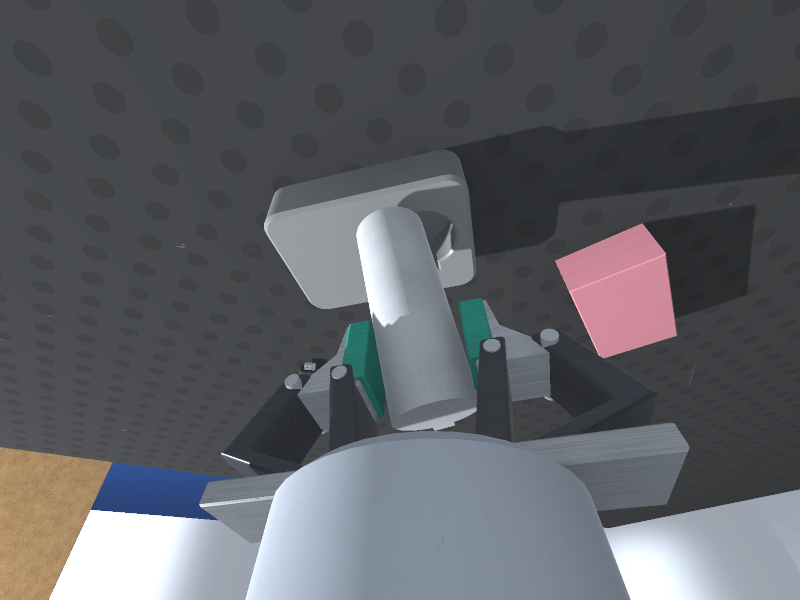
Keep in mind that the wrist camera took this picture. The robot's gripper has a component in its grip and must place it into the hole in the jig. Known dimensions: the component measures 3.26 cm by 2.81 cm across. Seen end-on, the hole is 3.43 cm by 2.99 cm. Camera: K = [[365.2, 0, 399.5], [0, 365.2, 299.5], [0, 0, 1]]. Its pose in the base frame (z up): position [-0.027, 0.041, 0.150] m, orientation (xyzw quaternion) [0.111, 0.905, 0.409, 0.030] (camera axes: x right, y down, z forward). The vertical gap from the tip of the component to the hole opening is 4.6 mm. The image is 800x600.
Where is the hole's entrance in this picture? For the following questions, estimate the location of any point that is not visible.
(422, 240)
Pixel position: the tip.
(389, 232)
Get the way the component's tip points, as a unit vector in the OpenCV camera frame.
[-0.20, -0.82, 0.54]
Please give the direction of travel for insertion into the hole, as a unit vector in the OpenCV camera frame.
[-0.04, -0.75, 0.66]
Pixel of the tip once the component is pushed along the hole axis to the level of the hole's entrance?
(389, 225)
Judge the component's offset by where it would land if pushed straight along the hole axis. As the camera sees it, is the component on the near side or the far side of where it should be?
the near side
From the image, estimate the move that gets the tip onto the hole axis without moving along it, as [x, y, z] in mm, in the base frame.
[-12.4, 11.8, 0.0]
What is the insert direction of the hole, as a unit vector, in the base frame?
[0.00, 0.00, -1.00]
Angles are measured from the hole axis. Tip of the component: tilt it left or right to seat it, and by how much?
Right by 9°
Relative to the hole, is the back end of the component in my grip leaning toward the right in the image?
Yes
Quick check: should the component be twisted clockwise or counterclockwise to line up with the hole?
clockwise
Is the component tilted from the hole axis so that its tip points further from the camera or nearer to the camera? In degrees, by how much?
8° nearer
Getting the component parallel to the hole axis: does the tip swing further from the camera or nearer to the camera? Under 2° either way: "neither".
further
